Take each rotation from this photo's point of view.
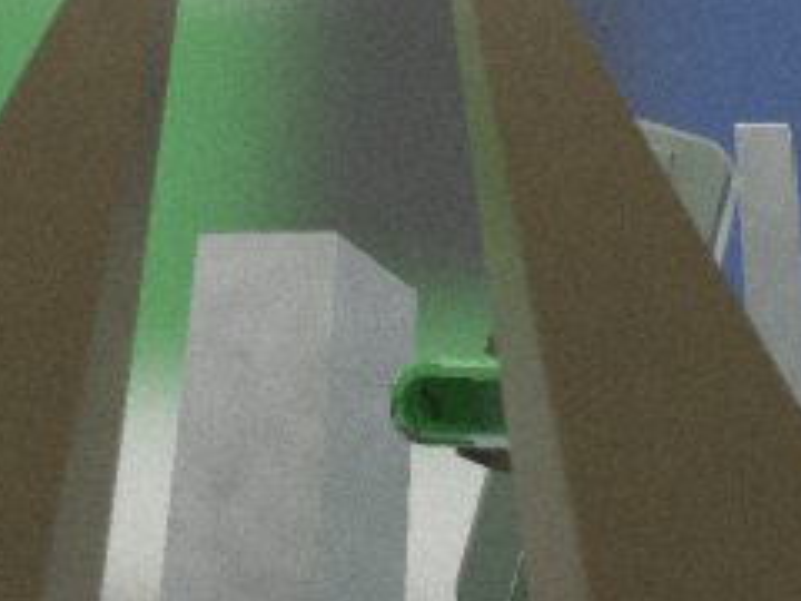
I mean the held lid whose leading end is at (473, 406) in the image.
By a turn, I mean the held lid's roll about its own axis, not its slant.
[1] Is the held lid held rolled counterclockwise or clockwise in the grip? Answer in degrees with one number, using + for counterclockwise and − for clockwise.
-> 16
